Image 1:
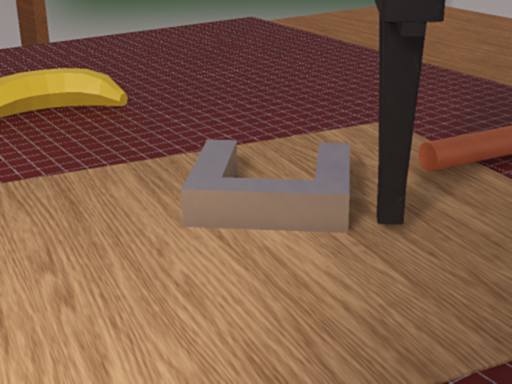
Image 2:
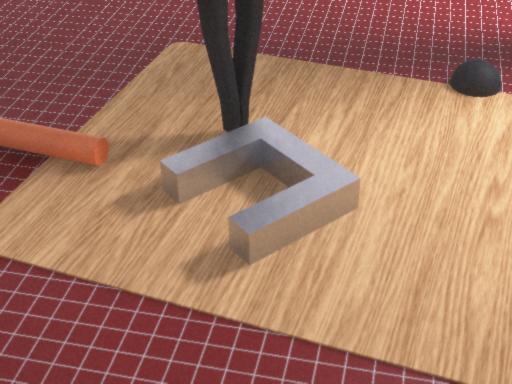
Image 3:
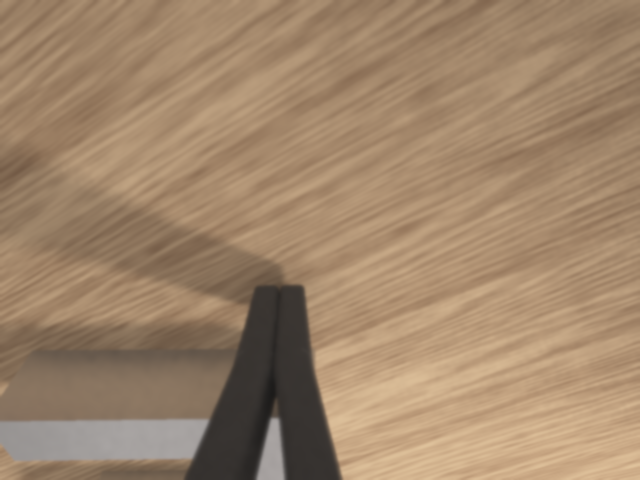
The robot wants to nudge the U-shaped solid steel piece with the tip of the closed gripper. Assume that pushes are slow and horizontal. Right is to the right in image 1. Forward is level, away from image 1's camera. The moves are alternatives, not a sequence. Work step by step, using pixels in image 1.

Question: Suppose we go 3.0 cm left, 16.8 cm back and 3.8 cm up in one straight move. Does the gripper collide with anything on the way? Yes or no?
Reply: Path of the gripper's tip: (389, 219) to (384, 322)
Height above the table: 0.5 cm to 4.3 cm
Nothing is in the way.
Answer: No

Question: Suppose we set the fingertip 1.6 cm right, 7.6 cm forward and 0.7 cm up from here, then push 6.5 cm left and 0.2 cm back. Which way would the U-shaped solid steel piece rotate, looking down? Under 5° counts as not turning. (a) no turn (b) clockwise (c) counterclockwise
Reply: Center of mass: (270, 187)
Path: (396, 159) to (295, 161)
Looking along the push, its line passes 4.0 cm right of the center of mass.
Pushing on the right turns it counterclockwise.
Answer: c

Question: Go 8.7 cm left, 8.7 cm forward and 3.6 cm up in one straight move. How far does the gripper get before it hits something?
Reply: Path of the gripper's tip: (389, 219) to (237, 114)
Height above the table: 0.5 cm to 4.1 cm
After 2.2 cm, a finger hits the U-shaped solid steel piece at (348, 175).
Answer: About 2.2 cm
